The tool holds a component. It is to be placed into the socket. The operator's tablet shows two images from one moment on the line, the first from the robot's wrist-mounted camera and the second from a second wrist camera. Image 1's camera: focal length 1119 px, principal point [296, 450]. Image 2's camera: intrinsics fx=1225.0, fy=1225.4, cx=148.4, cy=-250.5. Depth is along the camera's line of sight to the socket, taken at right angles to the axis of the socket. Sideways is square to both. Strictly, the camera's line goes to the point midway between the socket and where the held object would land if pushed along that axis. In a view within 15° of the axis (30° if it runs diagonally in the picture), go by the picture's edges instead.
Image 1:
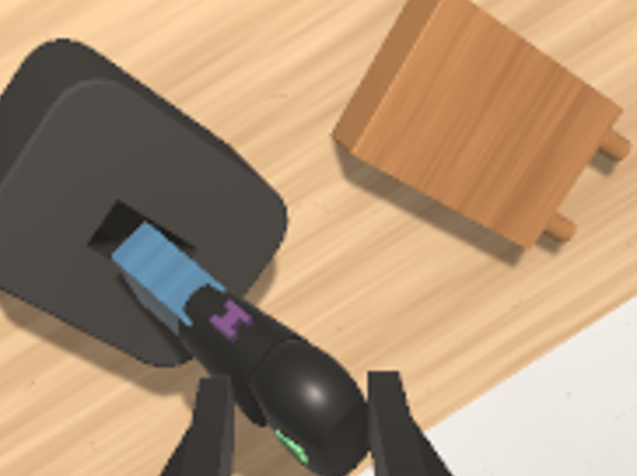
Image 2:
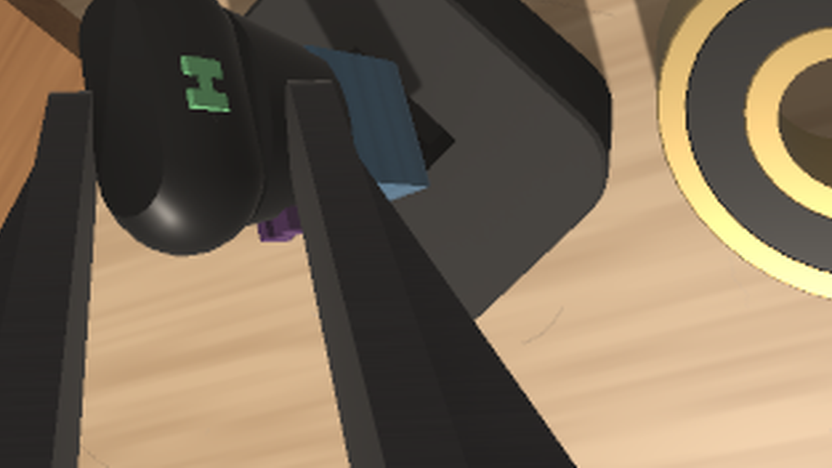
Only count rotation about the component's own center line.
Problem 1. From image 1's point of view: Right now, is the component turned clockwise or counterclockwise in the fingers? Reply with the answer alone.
counterclockwise
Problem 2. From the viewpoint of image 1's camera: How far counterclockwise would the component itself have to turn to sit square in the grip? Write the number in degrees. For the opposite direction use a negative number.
-10
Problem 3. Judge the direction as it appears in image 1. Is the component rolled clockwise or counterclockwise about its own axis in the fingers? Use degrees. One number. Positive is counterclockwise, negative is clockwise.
10
